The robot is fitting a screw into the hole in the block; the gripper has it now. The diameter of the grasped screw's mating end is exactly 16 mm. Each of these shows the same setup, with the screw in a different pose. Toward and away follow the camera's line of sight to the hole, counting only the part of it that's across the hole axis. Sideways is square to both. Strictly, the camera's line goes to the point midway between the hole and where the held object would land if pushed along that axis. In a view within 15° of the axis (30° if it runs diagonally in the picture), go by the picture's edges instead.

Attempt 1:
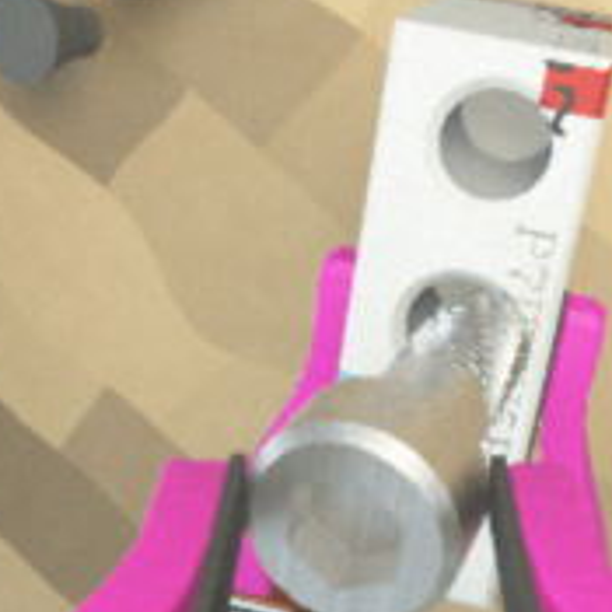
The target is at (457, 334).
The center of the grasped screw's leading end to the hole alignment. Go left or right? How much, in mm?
Left, 3 mm
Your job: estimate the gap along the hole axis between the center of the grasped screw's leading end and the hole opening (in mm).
2 mm

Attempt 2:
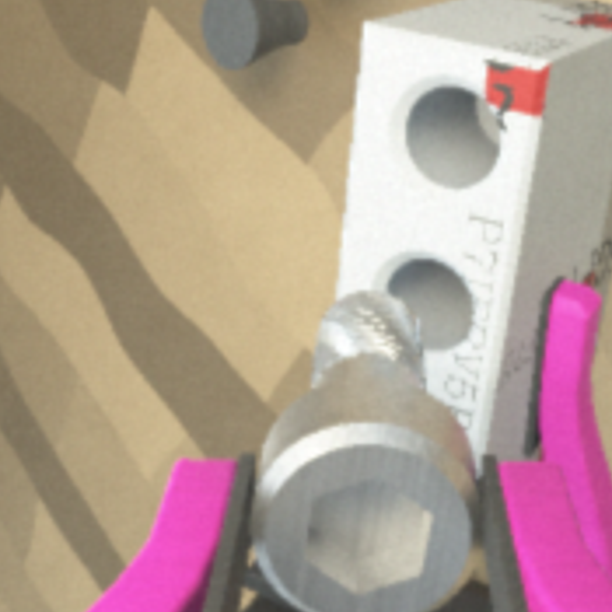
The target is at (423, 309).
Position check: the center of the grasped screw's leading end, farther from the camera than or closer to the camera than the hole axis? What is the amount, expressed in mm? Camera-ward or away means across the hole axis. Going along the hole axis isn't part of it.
Closer, 1 mm
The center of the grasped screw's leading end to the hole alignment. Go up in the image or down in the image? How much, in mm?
Down, 2 mm
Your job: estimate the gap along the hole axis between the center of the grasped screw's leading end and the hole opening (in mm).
19 mm

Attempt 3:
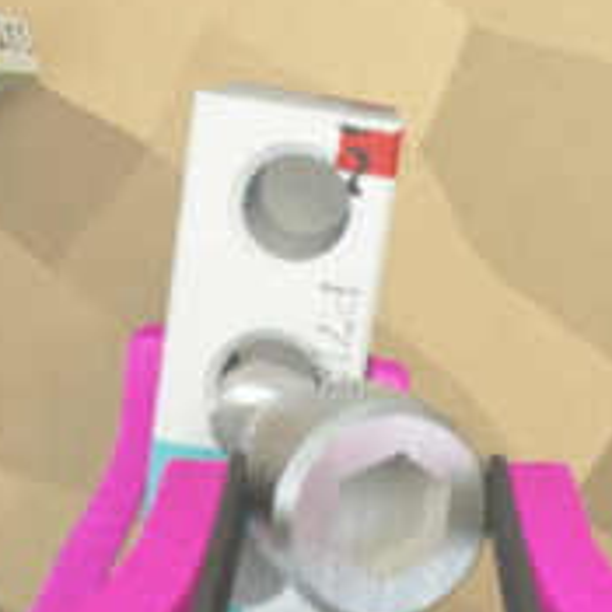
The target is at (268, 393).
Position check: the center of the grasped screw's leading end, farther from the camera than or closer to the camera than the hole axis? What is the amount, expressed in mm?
Farther, 2 mm
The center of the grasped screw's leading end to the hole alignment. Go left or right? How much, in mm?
Right, 1 mm
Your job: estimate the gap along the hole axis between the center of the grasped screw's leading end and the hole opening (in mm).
5 mm

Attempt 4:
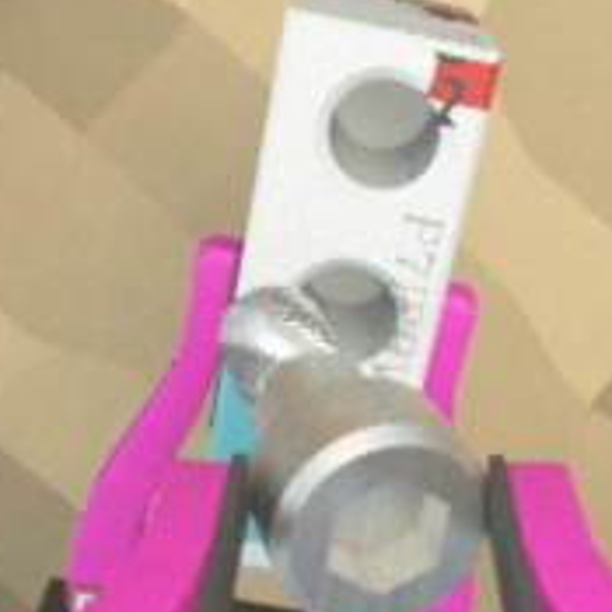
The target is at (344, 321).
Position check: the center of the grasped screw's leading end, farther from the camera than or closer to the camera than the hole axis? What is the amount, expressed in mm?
Farther, 2 mm
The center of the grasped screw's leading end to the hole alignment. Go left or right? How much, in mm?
Right, 11 mm
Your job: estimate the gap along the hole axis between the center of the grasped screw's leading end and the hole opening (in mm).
5 mm

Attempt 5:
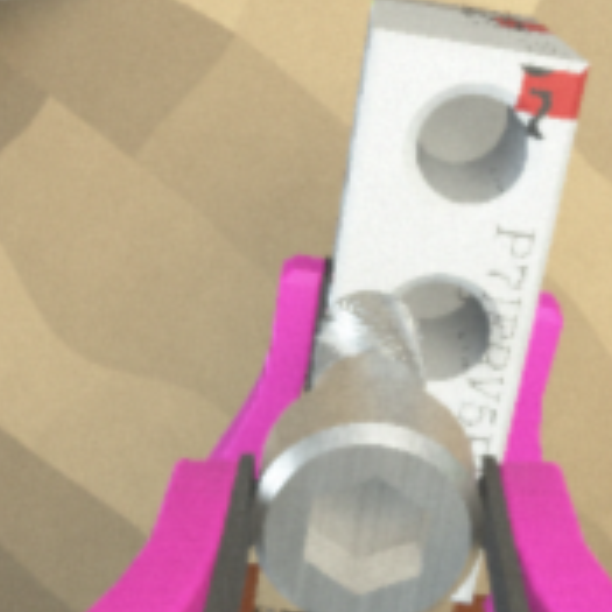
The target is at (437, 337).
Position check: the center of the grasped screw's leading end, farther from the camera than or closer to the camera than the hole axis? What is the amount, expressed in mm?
Closer, 1 mm
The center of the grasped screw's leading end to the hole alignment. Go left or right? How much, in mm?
Right, 10 mm
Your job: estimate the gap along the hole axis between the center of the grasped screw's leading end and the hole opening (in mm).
2 mm

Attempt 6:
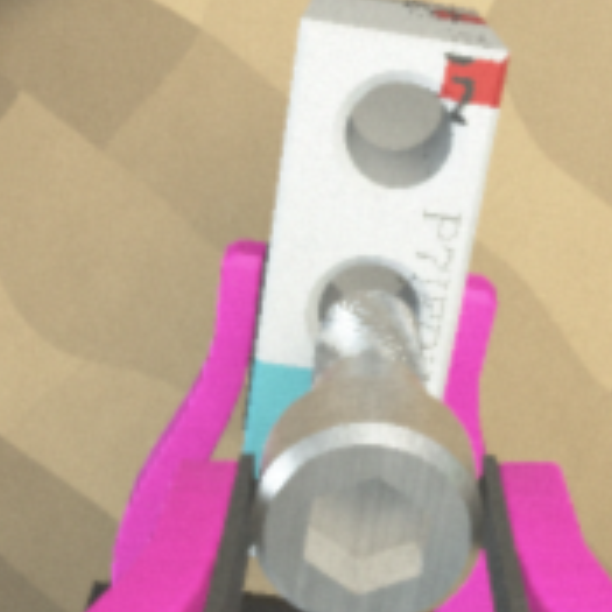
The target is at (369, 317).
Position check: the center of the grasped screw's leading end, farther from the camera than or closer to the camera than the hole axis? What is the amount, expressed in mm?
0 mm
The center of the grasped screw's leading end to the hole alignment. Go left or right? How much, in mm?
0 mm
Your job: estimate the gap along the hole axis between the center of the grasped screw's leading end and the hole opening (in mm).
9 mm

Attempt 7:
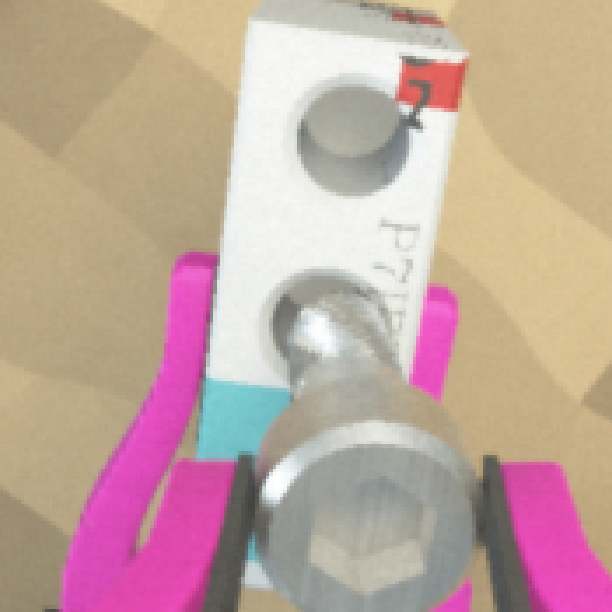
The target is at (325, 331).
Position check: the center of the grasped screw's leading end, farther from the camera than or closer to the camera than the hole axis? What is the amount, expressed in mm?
Farther, 1 mm
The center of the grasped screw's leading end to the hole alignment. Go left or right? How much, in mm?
Left, 2 mm
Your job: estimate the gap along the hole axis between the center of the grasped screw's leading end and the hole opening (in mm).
1 mm
